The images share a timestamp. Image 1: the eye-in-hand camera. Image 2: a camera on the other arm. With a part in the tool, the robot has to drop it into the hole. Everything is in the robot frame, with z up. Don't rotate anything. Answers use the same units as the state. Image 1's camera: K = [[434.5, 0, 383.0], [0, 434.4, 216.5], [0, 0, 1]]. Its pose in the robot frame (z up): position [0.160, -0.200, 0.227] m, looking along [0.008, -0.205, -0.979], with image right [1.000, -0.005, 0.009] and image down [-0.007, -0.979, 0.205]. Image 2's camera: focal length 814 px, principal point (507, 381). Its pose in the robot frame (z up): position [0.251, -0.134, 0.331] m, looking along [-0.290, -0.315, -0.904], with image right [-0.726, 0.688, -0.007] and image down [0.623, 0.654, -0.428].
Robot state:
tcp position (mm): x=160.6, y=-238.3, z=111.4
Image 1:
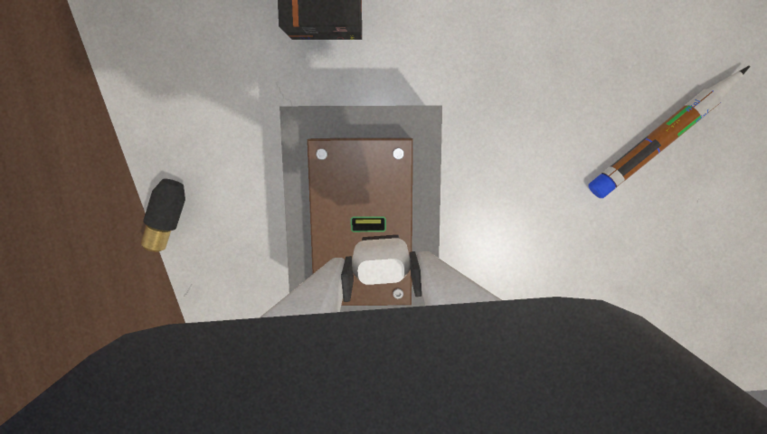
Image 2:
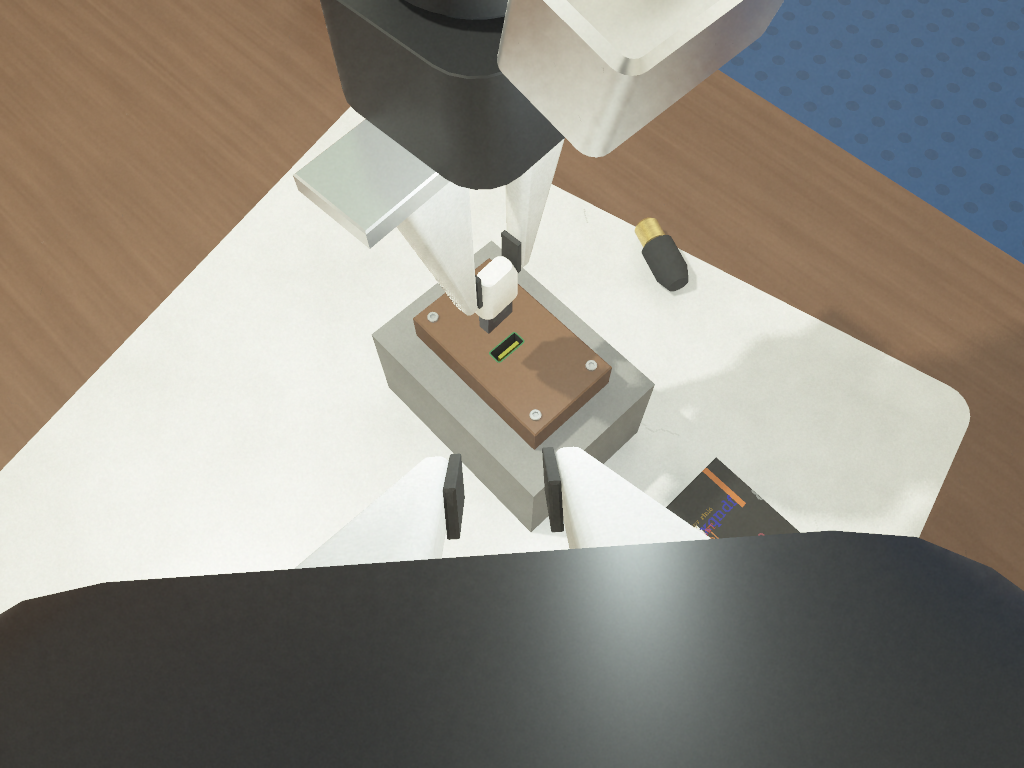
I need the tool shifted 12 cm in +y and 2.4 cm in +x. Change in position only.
x=24.0, y=120.0, z=0.0
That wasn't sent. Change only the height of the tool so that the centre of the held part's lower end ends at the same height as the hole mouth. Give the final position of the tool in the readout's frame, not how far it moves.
x=160.6, y=-238.3, z=84.6
